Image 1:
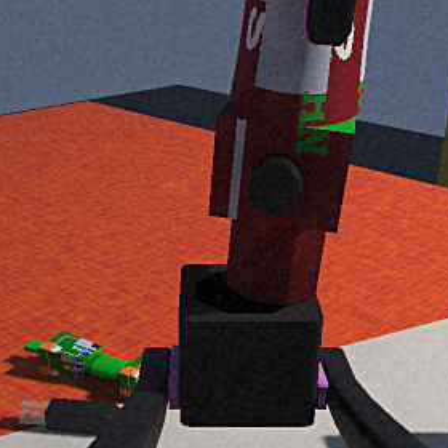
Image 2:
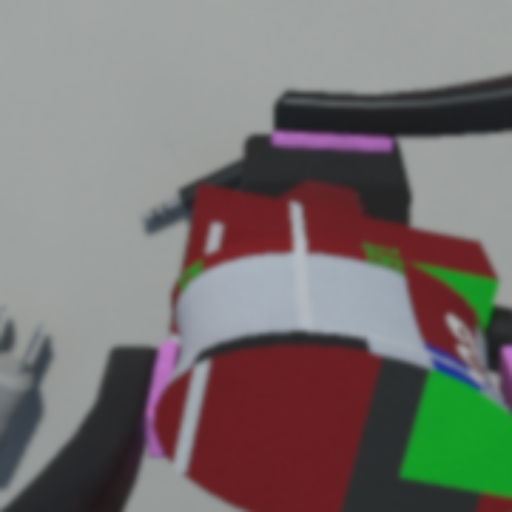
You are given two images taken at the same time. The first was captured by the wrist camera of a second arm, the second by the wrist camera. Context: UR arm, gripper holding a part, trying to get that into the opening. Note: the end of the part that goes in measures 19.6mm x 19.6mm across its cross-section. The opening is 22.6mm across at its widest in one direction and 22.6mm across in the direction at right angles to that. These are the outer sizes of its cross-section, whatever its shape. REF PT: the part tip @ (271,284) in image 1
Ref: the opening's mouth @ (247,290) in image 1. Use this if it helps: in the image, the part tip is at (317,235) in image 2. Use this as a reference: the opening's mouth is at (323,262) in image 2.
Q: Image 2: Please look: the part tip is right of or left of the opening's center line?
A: left

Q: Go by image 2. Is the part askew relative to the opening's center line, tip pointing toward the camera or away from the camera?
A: away

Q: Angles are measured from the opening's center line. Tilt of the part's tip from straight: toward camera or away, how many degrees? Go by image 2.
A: Away, 4.0°

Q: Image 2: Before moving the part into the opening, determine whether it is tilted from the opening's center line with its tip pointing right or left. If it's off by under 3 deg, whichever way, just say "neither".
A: neither

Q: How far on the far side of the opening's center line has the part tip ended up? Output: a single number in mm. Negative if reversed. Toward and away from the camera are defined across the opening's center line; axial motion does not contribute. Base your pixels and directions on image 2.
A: -5.5
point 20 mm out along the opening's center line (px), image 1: (250,202)
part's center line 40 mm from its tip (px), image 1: (296,97)
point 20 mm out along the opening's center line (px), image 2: (327,311)
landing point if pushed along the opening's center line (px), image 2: (317,233)
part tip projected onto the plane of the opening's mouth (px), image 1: (271,288)
